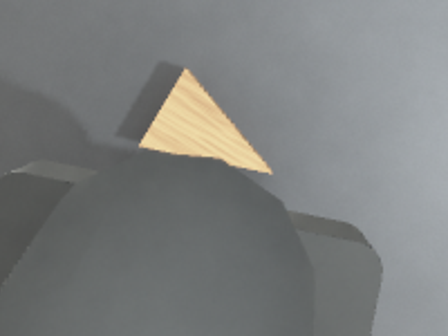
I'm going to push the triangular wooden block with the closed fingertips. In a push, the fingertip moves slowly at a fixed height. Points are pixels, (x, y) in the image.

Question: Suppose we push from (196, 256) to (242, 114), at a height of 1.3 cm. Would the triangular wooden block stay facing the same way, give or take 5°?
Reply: No
